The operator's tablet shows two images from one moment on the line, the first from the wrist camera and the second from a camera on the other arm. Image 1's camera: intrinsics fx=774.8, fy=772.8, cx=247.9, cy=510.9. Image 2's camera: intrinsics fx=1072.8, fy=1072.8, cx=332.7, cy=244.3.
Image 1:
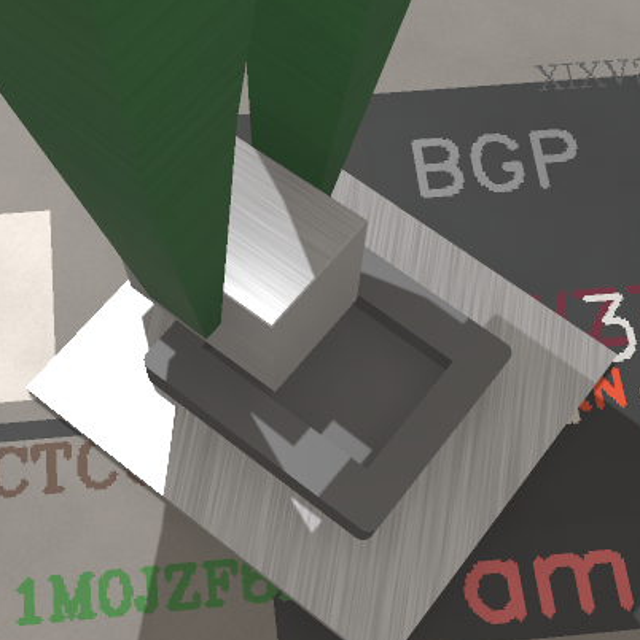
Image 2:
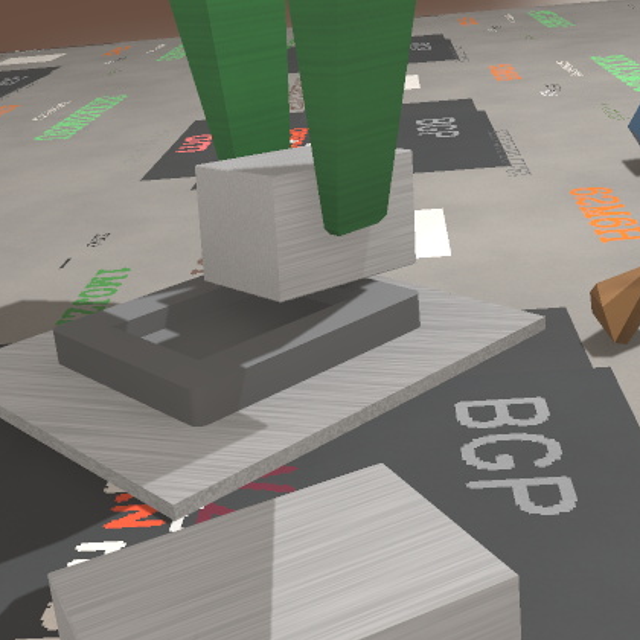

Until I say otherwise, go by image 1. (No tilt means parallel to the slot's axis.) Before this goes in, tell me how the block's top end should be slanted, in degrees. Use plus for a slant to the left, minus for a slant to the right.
-4°

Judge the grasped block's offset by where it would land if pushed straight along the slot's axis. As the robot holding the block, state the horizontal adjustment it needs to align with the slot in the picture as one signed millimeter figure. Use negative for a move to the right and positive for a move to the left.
-20.2 mm

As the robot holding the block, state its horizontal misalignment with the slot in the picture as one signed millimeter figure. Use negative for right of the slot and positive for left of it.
+20.2 mm

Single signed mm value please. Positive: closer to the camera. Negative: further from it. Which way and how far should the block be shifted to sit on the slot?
11.5
